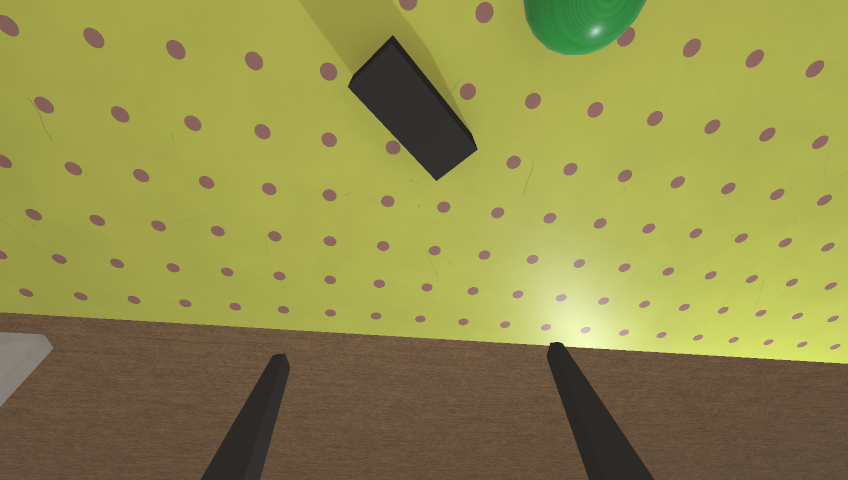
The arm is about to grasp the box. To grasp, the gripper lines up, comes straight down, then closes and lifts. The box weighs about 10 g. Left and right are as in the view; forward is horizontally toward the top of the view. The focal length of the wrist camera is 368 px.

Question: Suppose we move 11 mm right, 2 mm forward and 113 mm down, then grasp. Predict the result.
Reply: It slips out as the fingers close.

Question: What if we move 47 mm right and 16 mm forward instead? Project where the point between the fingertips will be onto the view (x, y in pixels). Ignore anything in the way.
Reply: (582, 314)

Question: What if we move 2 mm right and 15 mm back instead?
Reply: (425, 382)

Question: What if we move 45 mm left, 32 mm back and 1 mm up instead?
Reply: (293, 415)

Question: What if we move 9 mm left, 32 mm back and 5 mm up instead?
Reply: (393, 422)

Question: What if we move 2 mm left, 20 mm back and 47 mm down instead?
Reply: (411, 292)

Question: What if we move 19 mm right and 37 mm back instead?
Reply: (471, 413)

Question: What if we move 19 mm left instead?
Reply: (358, 358)

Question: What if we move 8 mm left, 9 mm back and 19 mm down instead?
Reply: (396, 326)
